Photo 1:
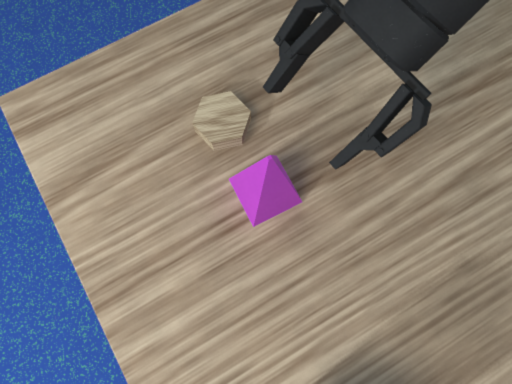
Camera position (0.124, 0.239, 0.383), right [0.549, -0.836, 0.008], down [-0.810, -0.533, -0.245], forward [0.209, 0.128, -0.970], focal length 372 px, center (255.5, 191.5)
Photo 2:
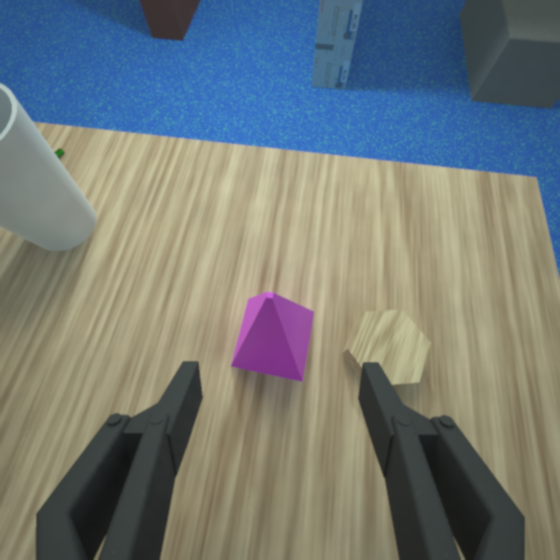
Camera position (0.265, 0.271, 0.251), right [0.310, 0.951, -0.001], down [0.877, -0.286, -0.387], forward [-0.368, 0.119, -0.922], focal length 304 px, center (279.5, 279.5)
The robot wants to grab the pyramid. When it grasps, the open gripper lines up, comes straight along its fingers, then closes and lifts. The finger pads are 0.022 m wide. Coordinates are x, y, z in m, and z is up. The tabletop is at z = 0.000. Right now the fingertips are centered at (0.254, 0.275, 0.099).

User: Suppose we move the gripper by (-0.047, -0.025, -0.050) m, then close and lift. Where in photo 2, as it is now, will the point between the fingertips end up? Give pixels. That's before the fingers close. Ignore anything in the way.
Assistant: (223, 329)

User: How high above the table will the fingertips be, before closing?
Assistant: 0.049 m

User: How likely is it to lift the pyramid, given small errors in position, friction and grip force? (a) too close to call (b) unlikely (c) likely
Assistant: b

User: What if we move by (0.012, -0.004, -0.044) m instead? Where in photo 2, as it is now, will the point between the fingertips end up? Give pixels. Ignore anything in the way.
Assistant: (280, 409)

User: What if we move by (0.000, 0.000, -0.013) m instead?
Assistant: (280, 382)

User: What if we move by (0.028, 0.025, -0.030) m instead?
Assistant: (339, 422)

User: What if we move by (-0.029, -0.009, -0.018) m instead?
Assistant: (248, 337)

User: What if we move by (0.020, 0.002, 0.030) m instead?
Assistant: (304, 428)

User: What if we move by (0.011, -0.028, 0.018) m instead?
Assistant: (223, 427)

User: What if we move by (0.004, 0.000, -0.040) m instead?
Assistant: (282, 393)
